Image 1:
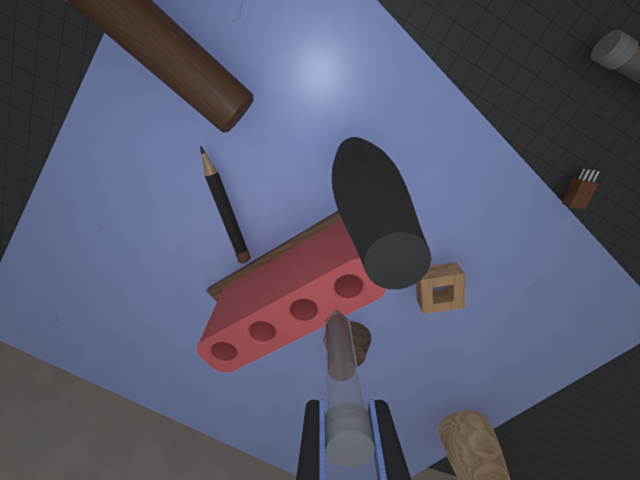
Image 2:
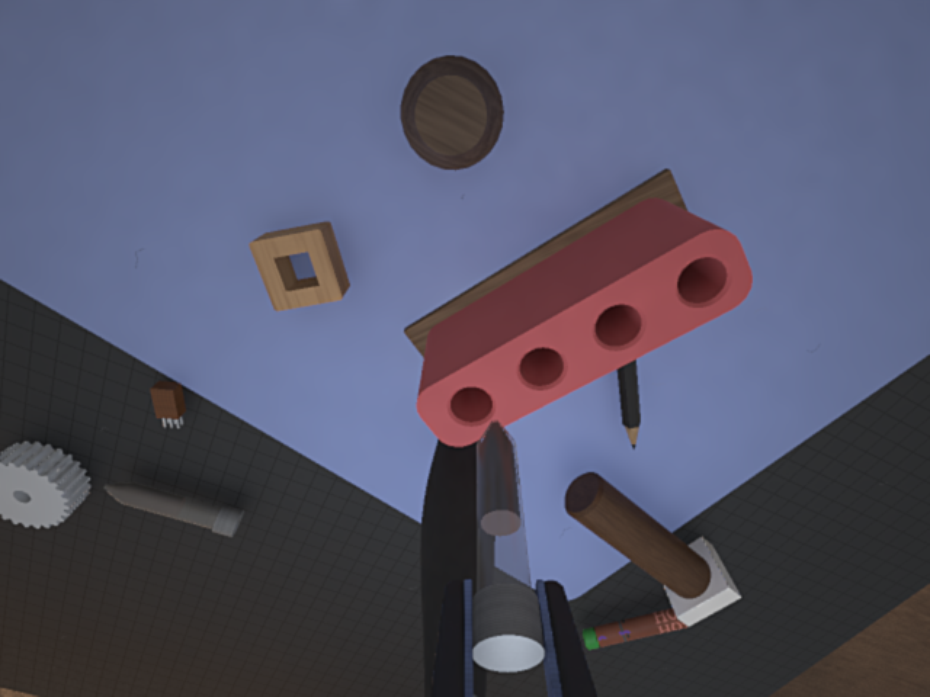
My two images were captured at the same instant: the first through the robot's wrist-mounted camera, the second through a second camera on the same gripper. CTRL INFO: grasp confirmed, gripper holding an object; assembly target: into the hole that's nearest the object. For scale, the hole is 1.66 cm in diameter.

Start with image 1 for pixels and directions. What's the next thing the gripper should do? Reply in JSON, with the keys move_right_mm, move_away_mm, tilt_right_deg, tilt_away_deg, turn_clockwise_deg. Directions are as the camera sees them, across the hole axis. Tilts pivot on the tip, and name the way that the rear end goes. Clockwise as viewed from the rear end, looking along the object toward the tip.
{"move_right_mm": 8.6, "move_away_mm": -3.0, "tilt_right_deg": -2, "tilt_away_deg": 5, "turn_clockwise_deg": 0}
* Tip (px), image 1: [335, 311]
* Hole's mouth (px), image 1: [348, 287]
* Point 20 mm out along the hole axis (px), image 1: [351, 310]
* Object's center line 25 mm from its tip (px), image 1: [338, 343]
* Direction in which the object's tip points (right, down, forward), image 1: [-0.02, -0.38, 0.93]
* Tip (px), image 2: [495, 423]
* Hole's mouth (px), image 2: [471, 406]
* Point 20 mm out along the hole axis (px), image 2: [472, 438]
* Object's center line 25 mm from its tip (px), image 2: [498, 476]
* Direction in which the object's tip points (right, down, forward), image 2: [0.02, -0.53, 0.85]
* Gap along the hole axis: 16.2 mm
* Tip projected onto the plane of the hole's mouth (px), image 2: [492, 398]
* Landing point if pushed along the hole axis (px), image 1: [334, 293]

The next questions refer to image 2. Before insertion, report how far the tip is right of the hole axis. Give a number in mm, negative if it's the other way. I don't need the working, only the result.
+8.4
